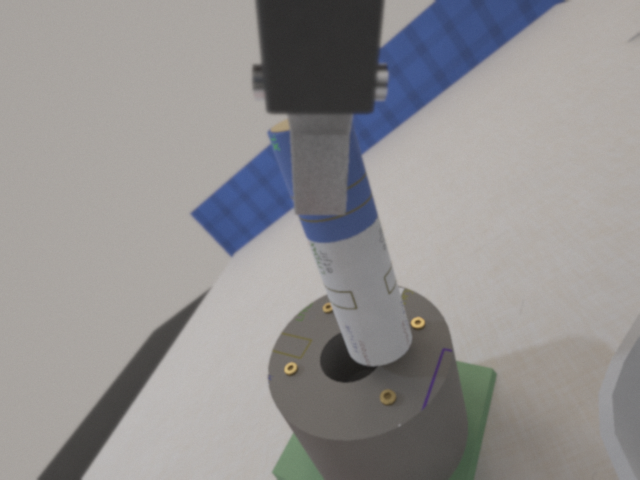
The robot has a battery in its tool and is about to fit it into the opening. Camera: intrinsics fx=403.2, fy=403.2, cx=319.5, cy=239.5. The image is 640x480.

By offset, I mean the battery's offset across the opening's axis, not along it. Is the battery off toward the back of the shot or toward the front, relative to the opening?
Toward the front

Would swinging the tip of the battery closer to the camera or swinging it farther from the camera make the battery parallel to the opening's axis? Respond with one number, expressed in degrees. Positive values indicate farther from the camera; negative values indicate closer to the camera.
7.2

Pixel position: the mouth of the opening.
[350, 354]

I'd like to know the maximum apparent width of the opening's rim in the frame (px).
66 px

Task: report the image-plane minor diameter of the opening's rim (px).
51 px

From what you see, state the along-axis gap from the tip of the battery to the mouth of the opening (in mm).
3 mm

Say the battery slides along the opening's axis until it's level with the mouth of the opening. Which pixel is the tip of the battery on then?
[382, 349]

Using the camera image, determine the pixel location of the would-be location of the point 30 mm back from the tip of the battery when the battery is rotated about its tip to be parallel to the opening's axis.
[351, 262]
